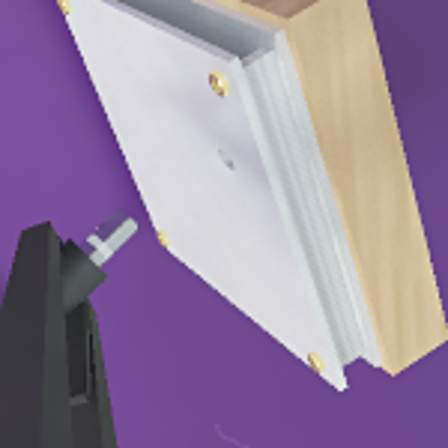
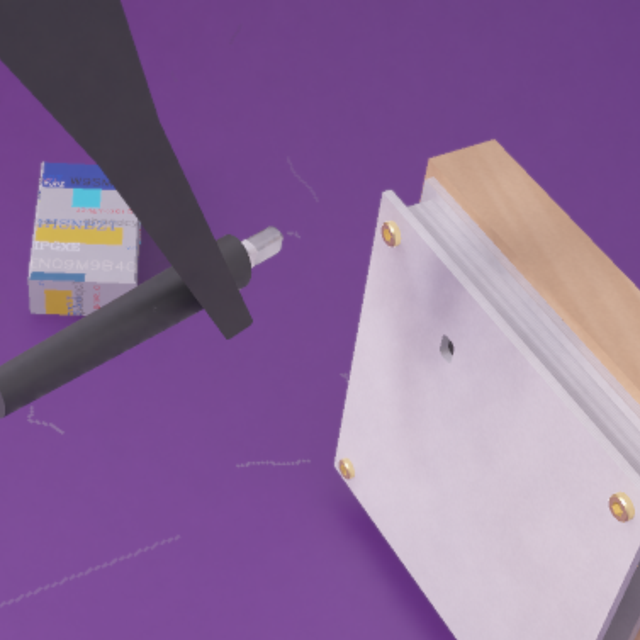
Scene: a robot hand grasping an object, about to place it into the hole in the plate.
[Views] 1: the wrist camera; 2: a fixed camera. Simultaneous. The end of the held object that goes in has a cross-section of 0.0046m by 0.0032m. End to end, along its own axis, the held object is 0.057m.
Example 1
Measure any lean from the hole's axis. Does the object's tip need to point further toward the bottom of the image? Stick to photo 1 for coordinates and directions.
Yes

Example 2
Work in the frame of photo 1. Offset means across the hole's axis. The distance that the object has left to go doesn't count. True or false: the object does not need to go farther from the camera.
False

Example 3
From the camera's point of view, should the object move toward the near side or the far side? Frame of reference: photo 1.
Toward the far side.

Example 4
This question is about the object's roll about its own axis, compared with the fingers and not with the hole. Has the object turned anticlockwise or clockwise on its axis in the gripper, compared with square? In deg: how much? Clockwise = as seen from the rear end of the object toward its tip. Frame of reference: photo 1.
clockwise, 4.2°

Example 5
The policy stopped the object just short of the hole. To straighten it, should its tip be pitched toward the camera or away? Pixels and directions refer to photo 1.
Its tip should be pitched away from the camera.

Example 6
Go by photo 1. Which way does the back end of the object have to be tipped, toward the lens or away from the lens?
Toward the lens

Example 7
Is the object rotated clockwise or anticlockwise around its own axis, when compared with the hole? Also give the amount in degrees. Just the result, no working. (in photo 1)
clockwise, 3.8°
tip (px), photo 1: [129, 217]
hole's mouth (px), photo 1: [226, 160]
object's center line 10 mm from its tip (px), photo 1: [86, 260]
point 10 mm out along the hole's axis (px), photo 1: [184, 186]
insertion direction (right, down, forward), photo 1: [0.84, -0.53, 0.13]
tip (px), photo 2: [276, 238]
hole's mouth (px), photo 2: [446, 349]
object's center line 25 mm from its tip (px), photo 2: [161, 302]
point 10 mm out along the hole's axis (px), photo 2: [400, 365]
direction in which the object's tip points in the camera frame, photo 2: [0.72, -0.47, 0.52]
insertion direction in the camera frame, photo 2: [0.87, -0.31, 0.39]
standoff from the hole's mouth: 29.0 mm
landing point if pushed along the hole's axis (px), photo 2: [420, 194]
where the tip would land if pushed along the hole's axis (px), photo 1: [272, 128]

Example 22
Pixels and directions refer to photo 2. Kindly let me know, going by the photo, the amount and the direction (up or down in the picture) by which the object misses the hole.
Up, 27.7 mm

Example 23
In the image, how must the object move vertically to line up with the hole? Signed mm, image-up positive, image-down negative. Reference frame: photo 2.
-27.7 mm

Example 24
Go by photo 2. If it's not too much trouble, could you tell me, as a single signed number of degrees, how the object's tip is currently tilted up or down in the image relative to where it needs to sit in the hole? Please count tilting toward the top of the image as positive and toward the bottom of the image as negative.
+10.8°

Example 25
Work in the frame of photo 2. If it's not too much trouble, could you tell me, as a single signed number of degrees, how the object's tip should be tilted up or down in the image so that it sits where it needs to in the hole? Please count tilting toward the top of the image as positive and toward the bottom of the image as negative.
-10.8°
